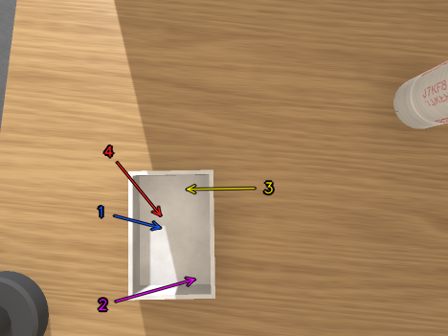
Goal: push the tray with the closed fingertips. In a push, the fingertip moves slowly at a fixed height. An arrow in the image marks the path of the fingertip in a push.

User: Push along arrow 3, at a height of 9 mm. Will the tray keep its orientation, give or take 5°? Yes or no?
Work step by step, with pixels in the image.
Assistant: The push goes from [254, 188] to [187, 189].
In the image, it goes mostly left.
The center of mass is at [174, 230].
The push's line passes above the center of mass.
Pushing left, above the center of mass, turns it counterclockwise.
Answer: No
